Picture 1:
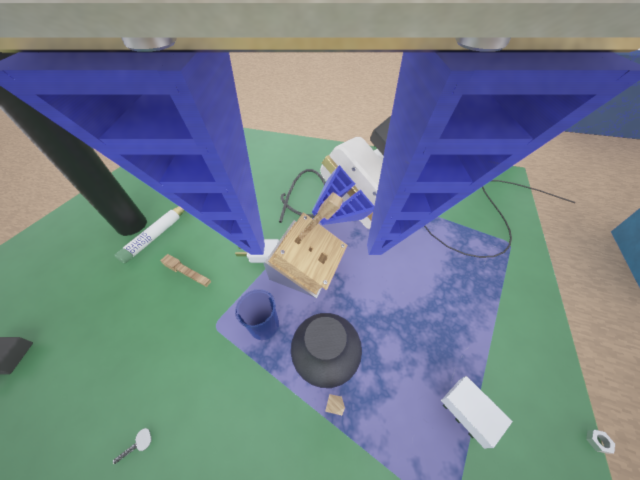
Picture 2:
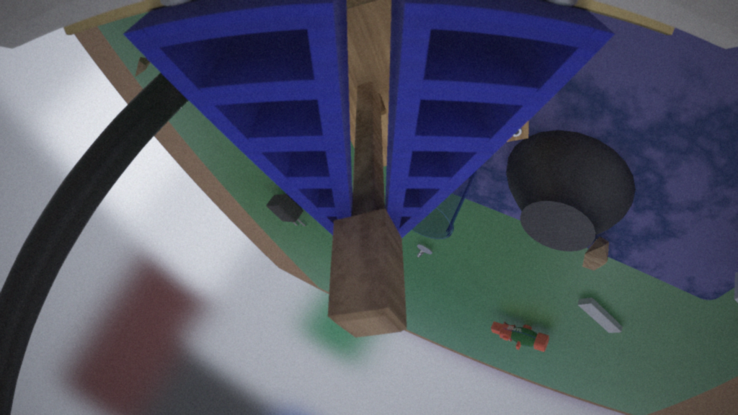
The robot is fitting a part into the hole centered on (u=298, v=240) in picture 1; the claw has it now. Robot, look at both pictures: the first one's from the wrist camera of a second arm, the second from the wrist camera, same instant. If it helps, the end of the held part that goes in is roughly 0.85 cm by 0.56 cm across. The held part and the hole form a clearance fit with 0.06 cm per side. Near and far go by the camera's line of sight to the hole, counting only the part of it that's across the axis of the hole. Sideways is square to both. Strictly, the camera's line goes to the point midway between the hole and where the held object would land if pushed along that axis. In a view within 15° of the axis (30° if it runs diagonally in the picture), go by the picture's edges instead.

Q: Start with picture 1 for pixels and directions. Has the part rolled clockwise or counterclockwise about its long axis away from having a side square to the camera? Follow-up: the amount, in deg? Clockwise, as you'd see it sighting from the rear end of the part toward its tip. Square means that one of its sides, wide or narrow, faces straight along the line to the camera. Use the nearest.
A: Unclear from this view: probably between 9.0 deg clockwise and 28.0 deg counterclockwise. I'd look again from closer, or from another side.
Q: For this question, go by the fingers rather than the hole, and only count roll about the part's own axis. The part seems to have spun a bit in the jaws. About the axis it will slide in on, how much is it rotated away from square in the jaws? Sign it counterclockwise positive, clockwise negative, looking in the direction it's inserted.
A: 21.2°
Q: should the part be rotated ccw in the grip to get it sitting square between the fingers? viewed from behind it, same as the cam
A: no
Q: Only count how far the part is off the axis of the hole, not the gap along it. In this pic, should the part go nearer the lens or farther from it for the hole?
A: Nearer
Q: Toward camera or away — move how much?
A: 6.4 mm toward the camera.
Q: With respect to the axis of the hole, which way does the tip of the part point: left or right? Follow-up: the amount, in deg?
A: 0.0 deg
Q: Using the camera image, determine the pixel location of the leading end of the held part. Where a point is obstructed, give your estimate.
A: (301,235)
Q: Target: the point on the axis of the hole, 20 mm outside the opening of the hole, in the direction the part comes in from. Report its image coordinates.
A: (305,232)
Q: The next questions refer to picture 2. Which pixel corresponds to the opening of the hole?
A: (374,105)
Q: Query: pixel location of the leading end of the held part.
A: (369,93)
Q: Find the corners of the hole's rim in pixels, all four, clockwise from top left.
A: (360,96), (379,92), (387,113), (369,118)
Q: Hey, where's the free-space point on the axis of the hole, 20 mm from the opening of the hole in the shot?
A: (374,142)
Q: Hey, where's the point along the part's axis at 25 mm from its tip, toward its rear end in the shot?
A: (369,142)
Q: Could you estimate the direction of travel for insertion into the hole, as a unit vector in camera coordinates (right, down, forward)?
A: [0.00, -0.78, 0.62]
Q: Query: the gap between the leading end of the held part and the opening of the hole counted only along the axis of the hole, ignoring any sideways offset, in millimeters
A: 1.7
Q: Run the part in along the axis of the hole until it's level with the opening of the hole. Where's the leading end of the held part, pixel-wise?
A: (369,90)
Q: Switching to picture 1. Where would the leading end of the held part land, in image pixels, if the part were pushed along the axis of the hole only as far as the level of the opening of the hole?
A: (301,236)
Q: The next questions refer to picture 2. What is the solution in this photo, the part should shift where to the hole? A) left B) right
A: B
